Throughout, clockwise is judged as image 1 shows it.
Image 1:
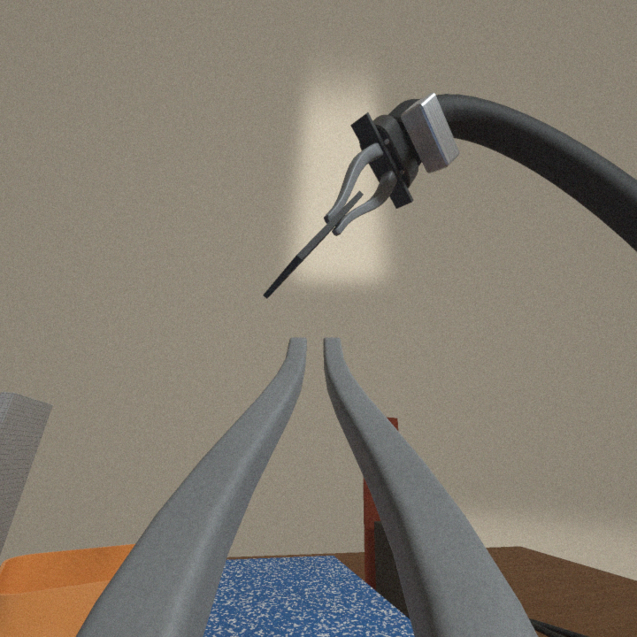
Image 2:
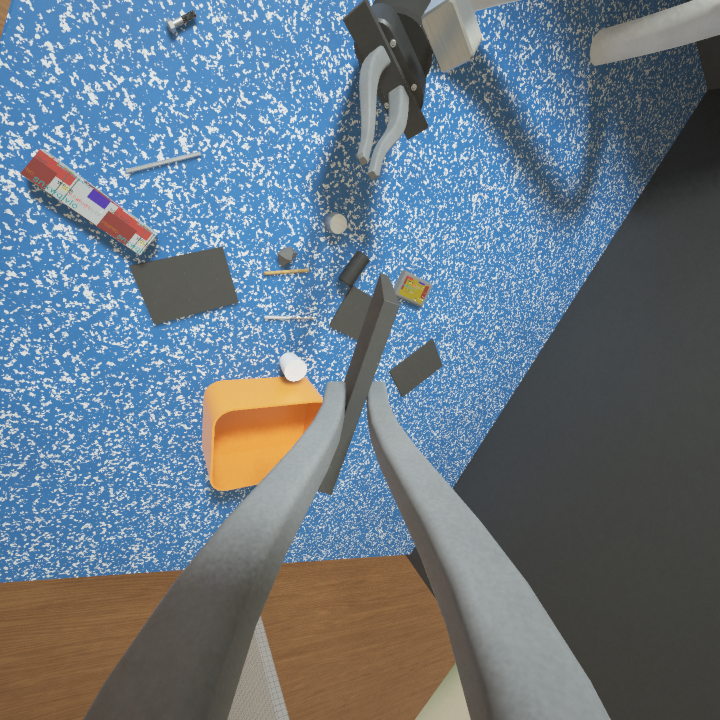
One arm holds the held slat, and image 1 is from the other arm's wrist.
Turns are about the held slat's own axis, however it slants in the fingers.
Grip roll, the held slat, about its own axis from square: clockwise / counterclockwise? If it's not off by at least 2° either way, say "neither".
Counterclockwise
